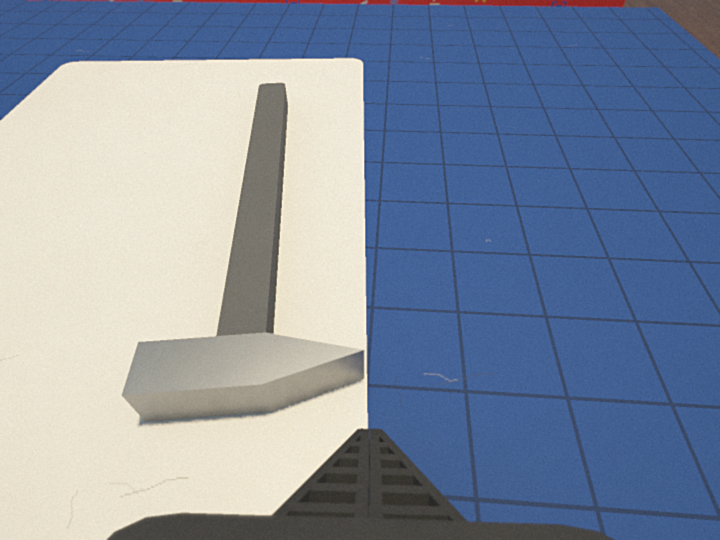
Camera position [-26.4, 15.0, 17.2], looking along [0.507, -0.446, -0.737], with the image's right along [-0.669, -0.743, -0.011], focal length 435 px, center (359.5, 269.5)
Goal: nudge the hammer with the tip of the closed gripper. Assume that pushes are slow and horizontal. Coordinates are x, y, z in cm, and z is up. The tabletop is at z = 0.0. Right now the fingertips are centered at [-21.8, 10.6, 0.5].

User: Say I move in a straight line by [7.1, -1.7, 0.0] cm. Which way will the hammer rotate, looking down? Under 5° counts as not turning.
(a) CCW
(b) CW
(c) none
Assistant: a

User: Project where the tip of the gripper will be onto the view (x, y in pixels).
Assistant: [295, 308]

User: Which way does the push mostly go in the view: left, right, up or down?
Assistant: up

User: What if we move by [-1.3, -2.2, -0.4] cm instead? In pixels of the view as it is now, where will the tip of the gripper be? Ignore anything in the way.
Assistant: [431, 432]

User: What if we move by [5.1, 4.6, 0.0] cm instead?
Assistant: [197, 421]
